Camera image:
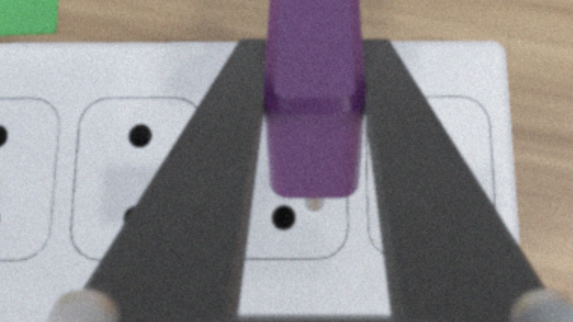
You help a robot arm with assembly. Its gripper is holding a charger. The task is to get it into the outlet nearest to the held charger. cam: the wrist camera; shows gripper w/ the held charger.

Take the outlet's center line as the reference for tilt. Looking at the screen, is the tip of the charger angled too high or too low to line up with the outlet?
Too low
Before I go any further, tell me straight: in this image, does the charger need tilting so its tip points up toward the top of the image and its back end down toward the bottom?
Yes
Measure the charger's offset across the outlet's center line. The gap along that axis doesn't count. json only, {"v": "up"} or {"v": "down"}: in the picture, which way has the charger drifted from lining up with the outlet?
{"v": "up"}
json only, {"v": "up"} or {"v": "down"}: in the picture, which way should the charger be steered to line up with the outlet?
{"v": "down"}
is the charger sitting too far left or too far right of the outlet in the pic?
too far right
